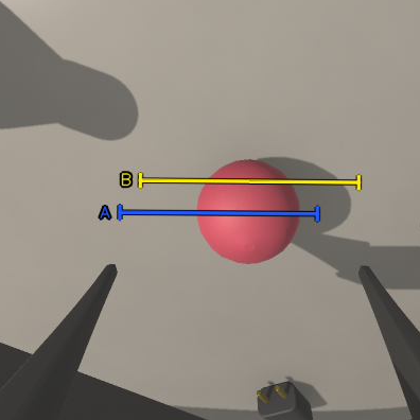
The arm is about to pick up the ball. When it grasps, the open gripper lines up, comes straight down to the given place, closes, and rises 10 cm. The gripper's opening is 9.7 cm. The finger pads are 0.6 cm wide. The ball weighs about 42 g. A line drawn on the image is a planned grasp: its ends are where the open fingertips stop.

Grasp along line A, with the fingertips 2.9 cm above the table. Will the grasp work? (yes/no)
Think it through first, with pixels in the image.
Open fingertips: [119, 212] and [317, 213]
Way in: clear.
The fingers overlap it by 2.2 cm from their tips.
Width at the pads: 5.0 cm
Once gripped, the pads press on it about 10° from head-on.
Weight: about 42 g
Center of mass: [248, 210], 0.1 cm horizontally from the middle of where it's gripped
The pads can hold that.
Answer: yes
